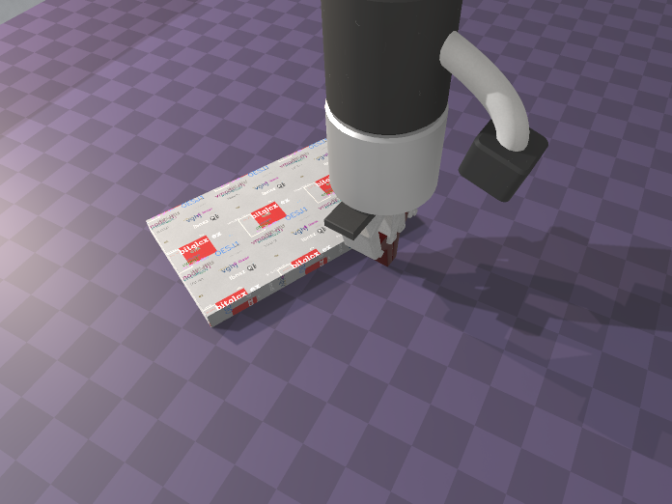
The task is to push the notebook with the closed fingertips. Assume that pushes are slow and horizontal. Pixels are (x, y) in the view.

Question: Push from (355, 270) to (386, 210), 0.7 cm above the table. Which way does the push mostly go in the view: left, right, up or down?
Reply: up

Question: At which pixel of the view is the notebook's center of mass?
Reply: (275, 221)

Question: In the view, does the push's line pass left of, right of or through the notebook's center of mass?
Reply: Right of it

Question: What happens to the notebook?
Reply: It slides, and turns counterclockwise by about 10° (seen from above).
